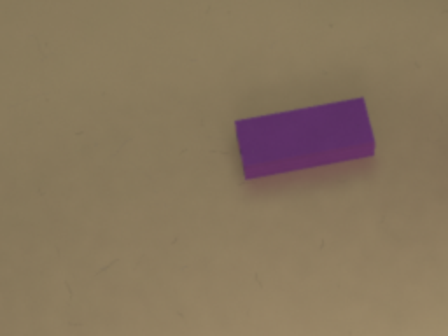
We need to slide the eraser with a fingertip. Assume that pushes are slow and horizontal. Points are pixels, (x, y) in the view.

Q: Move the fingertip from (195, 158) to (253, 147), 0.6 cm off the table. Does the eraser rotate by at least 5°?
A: No.
